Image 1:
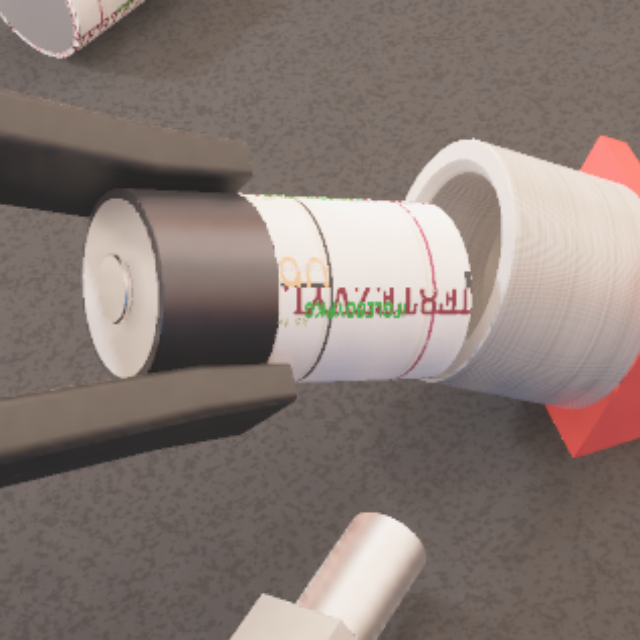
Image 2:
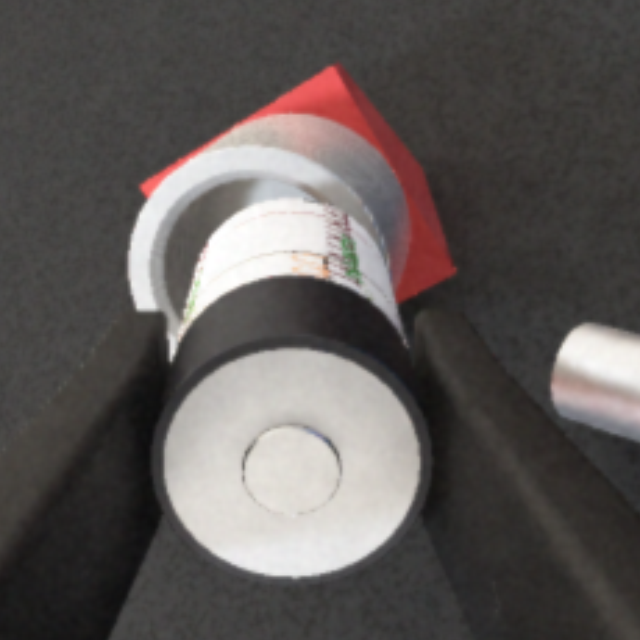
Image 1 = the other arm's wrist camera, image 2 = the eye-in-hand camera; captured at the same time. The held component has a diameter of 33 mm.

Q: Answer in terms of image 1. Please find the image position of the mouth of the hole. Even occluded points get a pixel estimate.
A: (445, 260)
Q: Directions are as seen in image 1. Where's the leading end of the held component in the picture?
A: (423, 291)
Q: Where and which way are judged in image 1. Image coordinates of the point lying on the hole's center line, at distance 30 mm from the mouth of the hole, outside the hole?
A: (305, 226)
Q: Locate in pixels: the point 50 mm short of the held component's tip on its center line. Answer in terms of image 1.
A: (180, 289)
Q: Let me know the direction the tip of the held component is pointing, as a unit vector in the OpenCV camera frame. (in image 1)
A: [0.76, -0.12, 0.64]
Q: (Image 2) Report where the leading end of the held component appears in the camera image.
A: (291, 292)
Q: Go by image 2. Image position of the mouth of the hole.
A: (256, 280)
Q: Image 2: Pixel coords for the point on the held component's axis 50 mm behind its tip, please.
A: (291, 424)
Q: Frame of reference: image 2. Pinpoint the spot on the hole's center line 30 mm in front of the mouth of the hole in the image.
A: (210, 341)
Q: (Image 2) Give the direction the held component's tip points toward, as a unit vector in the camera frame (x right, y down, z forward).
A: [0.00, -0.34, 0.94]
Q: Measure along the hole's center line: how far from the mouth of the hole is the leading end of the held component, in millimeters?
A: 5.0 mm
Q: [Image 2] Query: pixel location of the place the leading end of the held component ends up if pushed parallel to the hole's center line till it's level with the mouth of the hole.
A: (297, 283)
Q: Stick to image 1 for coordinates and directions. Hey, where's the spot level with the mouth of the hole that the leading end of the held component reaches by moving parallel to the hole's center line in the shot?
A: (445, 296)
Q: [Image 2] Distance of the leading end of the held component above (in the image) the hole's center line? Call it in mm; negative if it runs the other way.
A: -0.2
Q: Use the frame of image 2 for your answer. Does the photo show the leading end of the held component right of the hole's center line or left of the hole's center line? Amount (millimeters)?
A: right, 7.2 mm
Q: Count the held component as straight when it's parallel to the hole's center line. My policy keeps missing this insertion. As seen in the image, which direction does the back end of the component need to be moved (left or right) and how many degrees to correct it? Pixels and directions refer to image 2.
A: Left, 11 degrees
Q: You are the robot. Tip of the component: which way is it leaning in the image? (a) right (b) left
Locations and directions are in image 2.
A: b
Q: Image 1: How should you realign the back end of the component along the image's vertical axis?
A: Tilt it up
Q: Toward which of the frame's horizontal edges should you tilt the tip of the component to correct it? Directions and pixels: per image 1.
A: Toward the bottom edge
